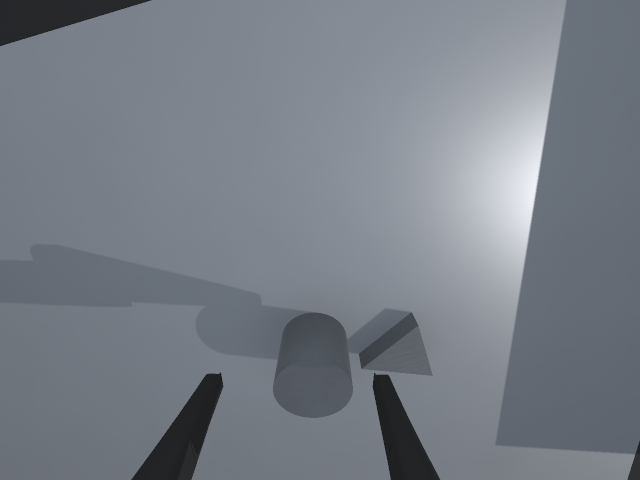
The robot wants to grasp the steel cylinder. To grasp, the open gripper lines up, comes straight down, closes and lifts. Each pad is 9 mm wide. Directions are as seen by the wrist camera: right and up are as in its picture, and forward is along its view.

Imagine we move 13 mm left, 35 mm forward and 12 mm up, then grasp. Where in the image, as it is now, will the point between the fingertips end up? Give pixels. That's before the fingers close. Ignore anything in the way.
[280, 330]

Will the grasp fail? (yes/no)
yes

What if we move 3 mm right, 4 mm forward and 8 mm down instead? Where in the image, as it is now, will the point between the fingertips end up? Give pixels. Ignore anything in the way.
[304, 390]

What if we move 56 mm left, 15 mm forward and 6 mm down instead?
[195, 377]
